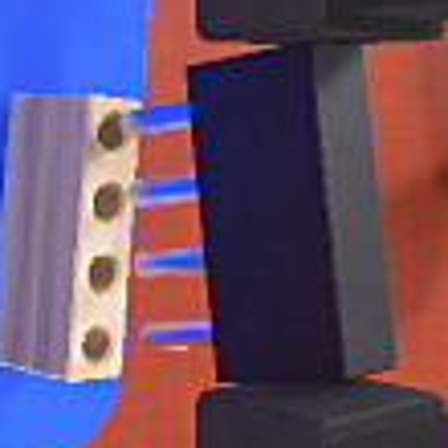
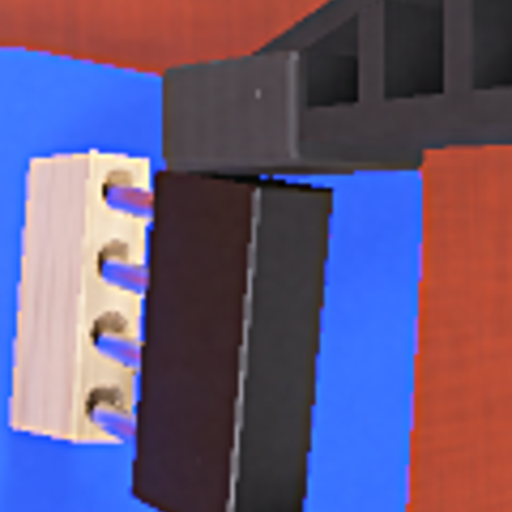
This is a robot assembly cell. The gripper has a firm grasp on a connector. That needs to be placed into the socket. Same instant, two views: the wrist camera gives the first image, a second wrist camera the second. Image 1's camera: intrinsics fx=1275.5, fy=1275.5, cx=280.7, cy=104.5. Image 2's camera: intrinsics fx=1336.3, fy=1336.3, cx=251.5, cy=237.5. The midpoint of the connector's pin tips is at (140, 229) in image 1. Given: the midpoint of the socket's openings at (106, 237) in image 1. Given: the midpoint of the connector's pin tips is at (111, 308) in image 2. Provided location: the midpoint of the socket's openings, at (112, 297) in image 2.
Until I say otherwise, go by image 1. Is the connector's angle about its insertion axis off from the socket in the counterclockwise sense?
Yes.
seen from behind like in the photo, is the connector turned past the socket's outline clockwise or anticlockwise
anticlockwise
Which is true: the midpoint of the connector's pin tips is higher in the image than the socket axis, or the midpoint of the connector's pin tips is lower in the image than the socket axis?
Higher
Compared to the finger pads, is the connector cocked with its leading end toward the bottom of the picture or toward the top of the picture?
Down
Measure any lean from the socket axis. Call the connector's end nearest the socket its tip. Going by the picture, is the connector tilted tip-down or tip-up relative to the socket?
tip-down
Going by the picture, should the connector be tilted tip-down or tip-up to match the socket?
tip-up
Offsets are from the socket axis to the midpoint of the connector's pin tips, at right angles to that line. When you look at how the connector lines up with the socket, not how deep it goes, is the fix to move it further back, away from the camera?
No
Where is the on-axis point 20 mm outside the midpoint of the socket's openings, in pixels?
(235, 252)
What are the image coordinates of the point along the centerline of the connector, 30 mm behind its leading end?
(351, 206)
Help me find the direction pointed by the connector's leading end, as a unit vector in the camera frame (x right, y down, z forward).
[-0.77, 0.14, 0.63]
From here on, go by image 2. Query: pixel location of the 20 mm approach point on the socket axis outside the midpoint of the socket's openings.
(218, 302)
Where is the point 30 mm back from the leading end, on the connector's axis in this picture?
(278, 366)
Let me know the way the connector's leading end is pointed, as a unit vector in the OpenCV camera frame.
[-0.59, -0.14, 0.79]
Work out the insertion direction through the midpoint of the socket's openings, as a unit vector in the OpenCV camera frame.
[-0.61, 0.01, 0.79]
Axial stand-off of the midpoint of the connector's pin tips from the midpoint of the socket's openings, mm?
3.2 mm
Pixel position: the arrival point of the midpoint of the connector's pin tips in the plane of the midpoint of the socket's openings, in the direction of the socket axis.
(96, 307)
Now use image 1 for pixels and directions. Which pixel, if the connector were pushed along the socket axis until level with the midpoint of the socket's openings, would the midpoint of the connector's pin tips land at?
(120, 227)
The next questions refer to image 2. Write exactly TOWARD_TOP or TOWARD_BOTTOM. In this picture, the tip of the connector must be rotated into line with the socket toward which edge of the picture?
TOWARD_BOTTOM
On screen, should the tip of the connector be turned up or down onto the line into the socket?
down
